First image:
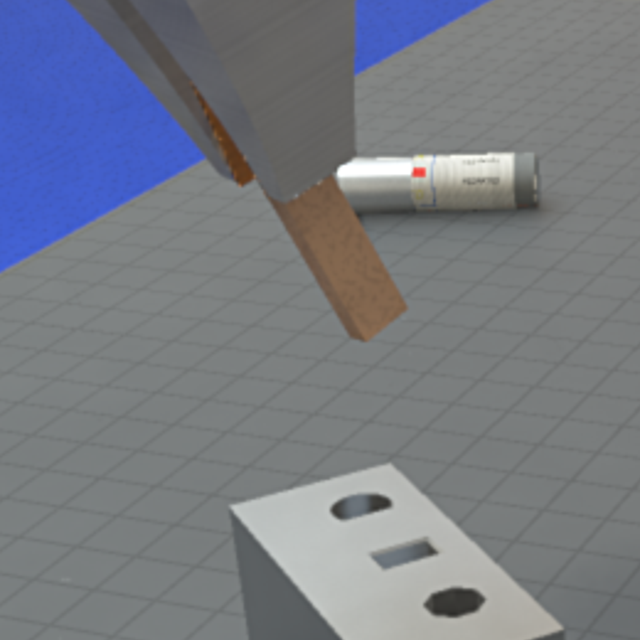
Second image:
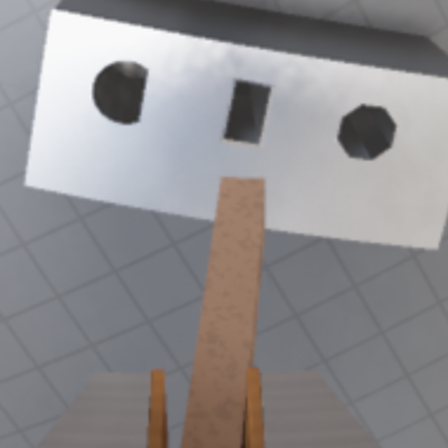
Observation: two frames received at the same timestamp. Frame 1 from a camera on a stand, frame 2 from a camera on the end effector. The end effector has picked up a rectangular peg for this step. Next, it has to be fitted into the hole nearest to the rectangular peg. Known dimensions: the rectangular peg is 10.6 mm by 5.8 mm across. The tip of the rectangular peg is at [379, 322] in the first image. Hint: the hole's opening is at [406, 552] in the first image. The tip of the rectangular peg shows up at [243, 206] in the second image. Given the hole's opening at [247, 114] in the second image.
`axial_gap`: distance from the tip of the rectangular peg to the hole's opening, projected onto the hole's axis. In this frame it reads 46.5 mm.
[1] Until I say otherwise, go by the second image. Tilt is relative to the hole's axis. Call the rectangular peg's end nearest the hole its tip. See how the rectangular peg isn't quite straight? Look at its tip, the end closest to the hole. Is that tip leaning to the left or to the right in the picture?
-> Right

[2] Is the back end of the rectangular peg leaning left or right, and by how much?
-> Left, 9°

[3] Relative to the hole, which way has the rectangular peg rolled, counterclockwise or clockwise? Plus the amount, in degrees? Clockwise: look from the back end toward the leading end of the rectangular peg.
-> counterclockwise, 11°

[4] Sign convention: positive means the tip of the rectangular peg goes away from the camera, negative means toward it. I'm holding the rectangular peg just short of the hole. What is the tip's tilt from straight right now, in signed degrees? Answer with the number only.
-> -20

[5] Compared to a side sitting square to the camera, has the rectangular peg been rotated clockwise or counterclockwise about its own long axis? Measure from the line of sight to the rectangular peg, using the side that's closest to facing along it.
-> counterclockwise

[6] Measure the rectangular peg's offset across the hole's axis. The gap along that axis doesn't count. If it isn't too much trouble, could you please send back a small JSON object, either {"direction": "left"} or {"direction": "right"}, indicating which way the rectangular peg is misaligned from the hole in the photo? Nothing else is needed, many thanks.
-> {"direction": "left"}

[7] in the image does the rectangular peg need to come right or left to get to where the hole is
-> right

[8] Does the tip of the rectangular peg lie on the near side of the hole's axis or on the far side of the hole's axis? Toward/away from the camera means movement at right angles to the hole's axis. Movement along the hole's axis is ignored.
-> near side

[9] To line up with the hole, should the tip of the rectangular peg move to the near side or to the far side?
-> far side

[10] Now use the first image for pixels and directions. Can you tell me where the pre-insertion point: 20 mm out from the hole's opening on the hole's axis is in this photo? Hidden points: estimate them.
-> [395, 459]

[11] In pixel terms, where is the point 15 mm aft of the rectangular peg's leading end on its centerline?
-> [341, 257]

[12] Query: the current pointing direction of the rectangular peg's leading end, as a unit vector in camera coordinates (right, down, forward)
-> [0.37, 0.76, 0.53]

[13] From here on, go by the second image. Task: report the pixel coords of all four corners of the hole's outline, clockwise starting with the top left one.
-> [235, 81], [272, 87], [259, 146], [223, 140]

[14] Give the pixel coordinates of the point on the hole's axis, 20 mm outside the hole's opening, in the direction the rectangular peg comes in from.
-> [254, 150]

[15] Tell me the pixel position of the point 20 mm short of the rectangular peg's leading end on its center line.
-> [230, 320]

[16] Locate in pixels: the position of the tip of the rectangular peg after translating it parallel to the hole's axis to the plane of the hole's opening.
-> [231, 107]

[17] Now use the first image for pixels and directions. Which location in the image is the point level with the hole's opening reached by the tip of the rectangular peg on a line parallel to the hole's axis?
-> [403, 545]
